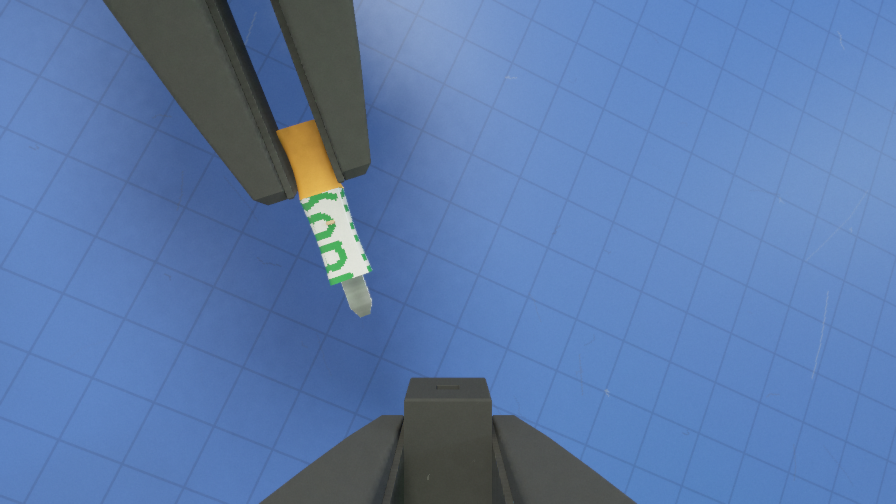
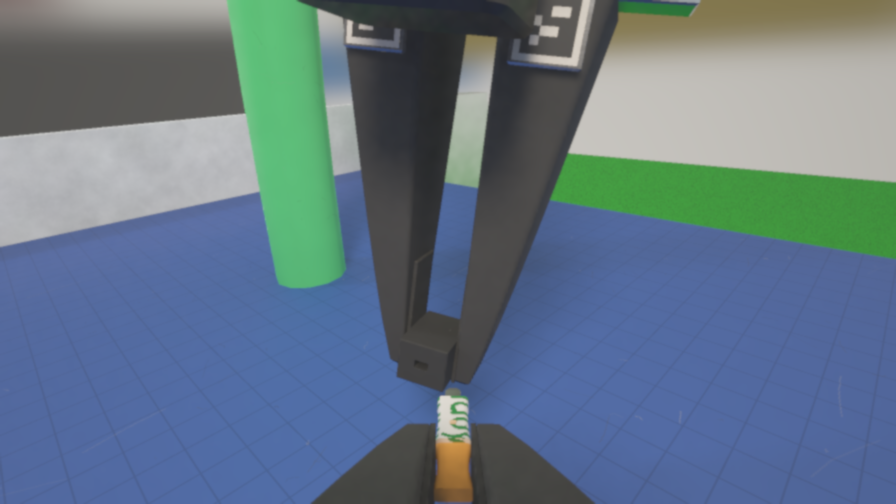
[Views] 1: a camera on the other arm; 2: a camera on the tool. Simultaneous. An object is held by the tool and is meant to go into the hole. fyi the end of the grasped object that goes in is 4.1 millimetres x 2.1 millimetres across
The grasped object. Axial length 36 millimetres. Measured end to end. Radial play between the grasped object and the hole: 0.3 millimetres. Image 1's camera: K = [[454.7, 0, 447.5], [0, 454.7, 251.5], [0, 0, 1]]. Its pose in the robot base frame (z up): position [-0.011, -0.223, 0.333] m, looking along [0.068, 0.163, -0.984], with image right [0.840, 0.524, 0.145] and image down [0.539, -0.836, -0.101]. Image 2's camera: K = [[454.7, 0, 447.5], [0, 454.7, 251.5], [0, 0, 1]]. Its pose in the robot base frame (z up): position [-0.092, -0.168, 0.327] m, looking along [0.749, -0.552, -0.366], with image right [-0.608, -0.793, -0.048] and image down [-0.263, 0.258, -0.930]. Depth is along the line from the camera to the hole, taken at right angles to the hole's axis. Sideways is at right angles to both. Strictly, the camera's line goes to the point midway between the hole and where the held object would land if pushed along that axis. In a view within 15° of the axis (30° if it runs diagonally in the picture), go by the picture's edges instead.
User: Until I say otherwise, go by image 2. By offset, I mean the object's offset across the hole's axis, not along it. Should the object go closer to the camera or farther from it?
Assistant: Farther
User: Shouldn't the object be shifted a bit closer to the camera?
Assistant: No
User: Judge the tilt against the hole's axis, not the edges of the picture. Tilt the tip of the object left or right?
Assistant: Right
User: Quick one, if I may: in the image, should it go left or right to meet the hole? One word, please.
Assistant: left
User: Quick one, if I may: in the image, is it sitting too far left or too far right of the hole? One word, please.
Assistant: right
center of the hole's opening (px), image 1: [447, 387]
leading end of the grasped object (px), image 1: [365, 315]
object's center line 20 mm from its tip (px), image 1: [328, 212]
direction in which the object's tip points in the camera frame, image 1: [0.33, 0.94, 0.05]
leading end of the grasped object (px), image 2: [453, 389]
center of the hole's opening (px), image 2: [420, 365]
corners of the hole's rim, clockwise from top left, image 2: [414, 359], [428, 364], [427, 371], [413, 367]
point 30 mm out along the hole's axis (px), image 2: [374, 422]
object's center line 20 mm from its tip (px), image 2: [453, 439]
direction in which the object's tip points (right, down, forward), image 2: [0.01, -0.27, 0.96]
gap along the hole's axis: 15.2 mm
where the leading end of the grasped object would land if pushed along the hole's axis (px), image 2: [469, 362]
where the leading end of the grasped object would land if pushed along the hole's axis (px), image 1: [365, 397]
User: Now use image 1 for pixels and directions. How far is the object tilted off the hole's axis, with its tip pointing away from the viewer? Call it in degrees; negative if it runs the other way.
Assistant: +1
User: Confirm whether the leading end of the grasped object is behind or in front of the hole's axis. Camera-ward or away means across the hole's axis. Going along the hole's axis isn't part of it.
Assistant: in front
